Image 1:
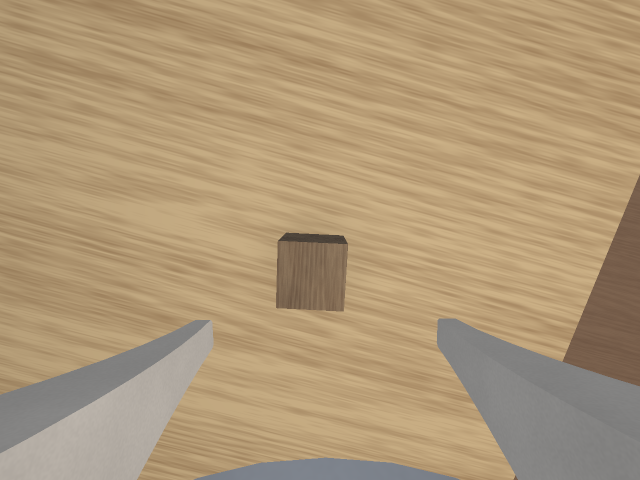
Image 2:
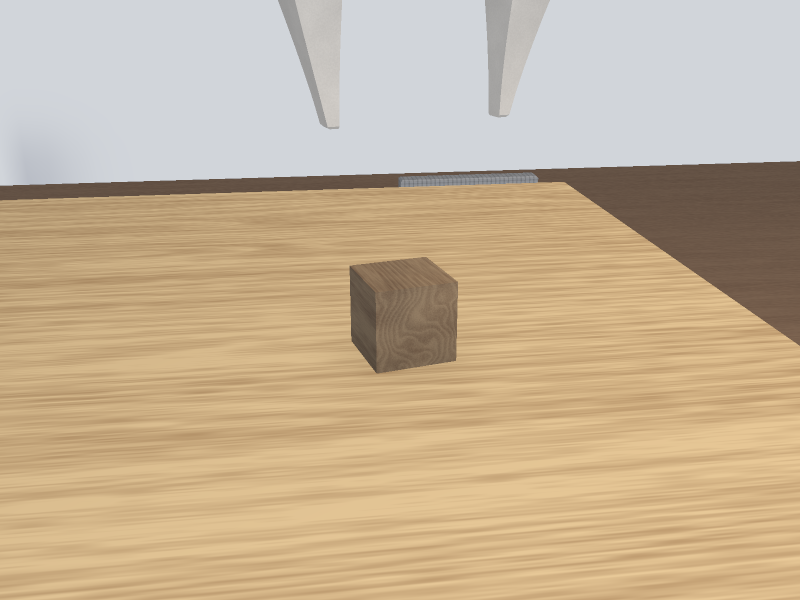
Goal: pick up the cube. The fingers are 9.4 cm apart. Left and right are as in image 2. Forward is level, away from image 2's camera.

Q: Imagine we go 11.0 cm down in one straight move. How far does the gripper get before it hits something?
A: All the way
